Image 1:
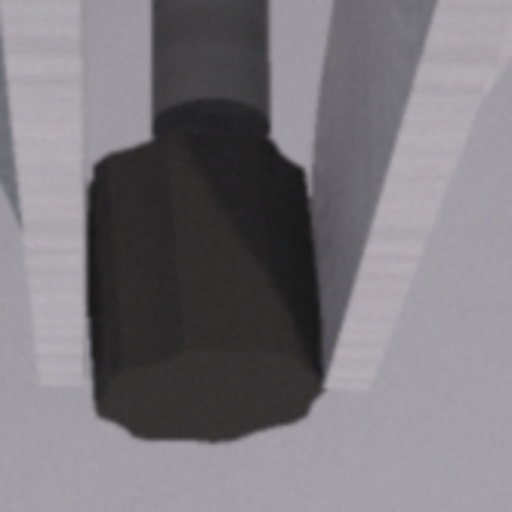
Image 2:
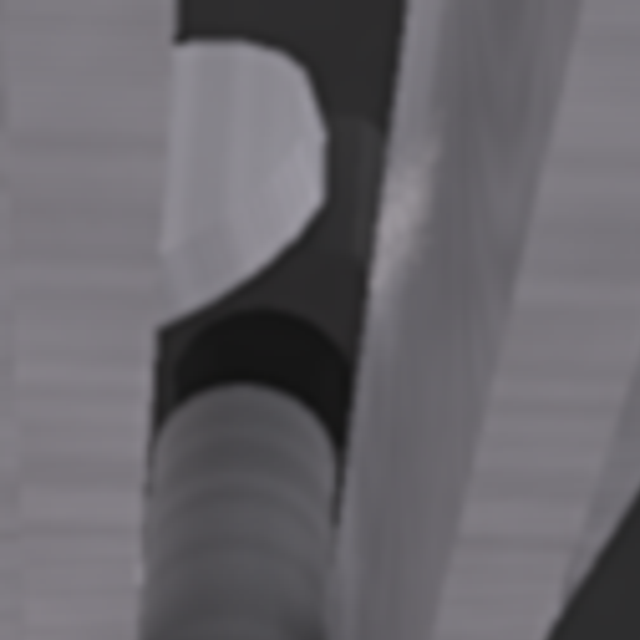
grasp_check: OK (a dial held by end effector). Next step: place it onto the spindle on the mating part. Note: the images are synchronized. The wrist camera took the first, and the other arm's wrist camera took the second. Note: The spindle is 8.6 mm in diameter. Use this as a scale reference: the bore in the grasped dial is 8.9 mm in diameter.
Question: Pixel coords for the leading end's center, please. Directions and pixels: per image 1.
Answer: [192, 185]

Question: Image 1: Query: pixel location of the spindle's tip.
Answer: [211, 130]

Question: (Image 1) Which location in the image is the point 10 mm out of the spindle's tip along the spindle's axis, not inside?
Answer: [211, 258]

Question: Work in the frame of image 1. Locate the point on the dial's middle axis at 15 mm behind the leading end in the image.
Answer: [210, 379]

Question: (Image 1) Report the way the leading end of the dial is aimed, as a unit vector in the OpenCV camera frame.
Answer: [-0.08, -0.95, 0.29]

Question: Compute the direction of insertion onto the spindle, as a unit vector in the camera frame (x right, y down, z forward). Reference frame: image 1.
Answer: [-0.01, -0.96, 0.28]

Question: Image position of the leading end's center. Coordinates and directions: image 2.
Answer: [263, 398]

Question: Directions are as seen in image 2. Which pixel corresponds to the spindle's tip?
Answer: [242, 469]

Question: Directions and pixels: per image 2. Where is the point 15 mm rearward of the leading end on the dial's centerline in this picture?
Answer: [274, 265]

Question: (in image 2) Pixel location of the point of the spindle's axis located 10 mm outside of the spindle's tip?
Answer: [248, 361]

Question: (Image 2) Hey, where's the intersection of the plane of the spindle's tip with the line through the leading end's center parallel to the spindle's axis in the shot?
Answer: [261, 438]

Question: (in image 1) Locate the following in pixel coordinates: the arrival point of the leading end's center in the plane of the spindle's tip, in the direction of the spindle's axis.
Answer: [192, 139]

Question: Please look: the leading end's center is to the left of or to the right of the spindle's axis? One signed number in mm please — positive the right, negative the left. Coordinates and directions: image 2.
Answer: 0.8

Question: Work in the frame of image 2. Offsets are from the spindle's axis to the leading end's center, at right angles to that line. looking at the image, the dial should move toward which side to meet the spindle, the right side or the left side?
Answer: the left side

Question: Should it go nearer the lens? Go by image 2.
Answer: No

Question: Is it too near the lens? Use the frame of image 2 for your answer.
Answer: Yes

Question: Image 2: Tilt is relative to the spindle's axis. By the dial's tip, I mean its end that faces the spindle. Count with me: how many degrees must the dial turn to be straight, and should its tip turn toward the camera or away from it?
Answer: 4 degrees, away from the camera.

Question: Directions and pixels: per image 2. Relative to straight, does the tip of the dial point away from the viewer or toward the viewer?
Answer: toward
